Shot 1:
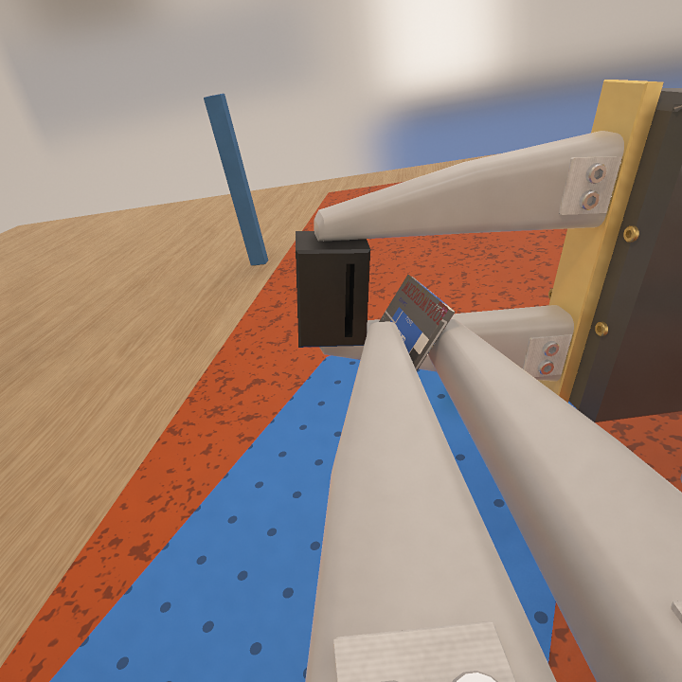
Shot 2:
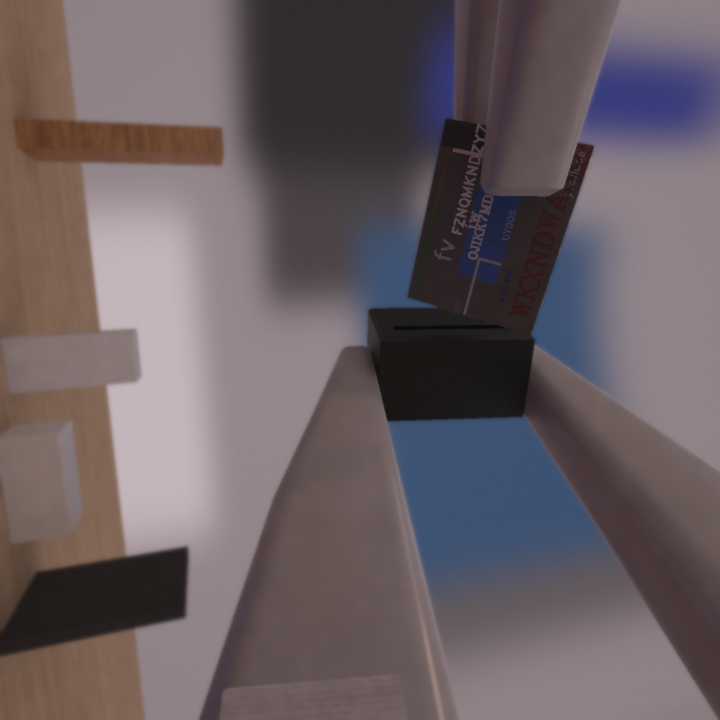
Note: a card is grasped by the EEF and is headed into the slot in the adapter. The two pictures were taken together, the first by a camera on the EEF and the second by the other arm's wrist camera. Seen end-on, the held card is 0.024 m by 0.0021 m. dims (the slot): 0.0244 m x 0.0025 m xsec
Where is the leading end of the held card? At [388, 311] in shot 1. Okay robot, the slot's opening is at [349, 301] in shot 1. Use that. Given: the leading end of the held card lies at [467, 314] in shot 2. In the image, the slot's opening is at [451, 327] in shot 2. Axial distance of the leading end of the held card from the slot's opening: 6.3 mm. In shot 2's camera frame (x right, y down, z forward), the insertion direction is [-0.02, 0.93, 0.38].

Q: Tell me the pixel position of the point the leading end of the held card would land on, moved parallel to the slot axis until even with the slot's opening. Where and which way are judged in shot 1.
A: [385, 302]

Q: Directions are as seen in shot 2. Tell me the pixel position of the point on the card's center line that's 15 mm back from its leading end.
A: [489, 235]

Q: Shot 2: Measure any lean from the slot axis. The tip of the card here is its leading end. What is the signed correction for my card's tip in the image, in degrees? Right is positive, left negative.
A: 9°

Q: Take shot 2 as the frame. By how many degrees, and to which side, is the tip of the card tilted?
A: 9° to the left

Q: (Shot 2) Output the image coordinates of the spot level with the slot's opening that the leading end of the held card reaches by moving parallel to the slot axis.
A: [464, 345]

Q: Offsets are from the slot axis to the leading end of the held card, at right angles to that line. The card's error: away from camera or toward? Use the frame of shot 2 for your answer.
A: Toward the camera.

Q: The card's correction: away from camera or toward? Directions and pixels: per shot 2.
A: Away from the camera.

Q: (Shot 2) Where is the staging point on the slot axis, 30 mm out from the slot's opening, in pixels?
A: [464, 177]

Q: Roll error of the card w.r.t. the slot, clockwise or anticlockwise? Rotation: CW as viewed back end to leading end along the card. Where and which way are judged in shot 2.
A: Clockwise

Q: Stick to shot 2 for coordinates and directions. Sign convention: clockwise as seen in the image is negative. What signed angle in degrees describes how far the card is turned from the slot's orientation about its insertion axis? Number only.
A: -30

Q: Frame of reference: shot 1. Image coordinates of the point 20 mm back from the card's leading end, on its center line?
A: [408, 335]

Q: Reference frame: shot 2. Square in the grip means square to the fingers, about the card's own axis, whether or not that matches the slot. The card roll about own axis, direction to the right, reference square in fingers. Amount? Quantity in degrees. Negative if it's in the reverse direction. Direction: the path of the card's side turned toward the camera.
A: -30

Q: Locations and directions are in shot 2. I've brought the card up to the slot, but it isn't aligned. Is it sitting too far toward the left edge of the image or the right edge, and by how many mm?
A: The right edge, 3 mm

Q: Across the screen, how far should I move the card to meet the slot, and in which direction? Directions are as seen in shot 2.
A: 3 mm to the left

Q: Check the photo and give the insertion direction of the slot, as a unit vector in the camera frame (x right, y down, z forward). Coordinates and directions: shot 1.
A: [-0.08, -0.49, 0.87]

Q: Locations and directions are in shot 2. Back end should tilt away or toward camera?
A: away

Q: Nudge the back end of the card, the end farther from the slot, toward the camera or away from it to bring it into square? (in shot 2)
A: Away from it

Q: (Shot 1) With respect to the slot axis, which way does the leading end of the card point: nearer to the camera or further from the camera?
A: Further

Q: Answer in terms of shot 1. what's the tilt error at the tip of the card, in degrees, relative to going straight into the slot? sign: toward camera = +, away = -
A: -6°
